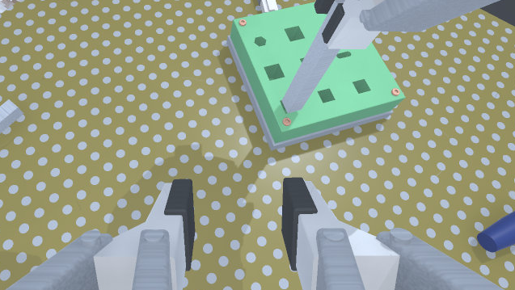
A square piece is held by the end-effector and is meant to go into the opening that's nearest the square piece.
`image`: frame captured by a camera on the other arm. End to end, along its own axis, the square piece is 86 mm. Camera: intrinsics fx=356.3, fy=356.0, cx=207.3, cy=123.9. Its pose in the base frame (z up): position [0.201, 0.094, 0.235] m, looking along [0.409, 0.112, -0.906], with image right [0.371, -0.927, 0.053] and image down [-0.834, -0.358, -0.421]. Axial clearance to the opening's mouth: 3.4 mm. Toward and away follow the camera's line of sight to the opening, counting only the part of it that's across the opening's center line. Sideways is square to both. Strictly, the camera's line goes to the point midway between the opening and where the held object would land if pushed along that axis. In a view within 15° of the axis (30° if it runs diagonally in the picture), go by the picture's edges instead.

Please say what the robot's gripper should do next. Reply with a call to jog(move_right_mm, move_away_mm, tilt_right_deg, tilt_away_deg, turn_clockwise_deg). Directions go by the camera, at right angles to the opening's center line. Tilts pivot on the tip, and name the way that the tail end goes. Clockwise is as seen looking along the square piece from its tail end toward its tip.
jog(-1.0, 1.4, -1, -4, 0)

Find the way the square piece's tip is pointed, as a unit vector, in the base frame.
[-0.06, 0.02, -1.00]

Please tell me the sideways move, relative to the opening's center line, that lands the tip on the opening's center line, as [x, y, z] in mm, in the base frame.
[1.6, 0.7, 0.0]

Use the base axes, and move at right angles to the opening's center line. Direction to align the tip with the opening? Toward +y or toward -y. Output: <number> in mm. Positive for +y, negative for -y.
0.7

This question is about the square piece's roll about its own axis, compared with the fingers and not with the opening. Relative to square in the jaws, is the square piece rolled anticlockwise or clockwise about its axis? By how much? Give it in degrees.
Anticlockwise, 15 deg

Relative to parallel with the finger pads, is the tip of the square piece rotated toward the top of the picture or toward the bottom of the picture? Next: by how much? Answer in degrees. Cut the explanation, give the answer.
0 deg

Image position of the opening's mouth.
(289, 105)

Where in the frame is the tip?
(291, 105)

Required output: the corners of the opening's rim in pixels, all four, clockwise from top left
(279, 100), (293, 97), (299, 110), (285, 113)

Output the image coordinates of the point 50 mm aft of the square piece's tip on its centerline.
(319, 57)

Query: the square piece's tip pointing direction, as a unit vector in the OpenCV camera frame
[-0.09, 0.46, 0.88]

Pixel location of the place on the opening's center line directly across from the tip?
(290, 102)

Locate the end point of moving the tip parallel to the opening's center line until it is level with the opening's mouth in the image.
(290, 107)

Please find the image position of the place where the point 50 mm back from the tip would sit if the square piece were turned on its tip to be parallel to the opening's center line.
(316, 60)
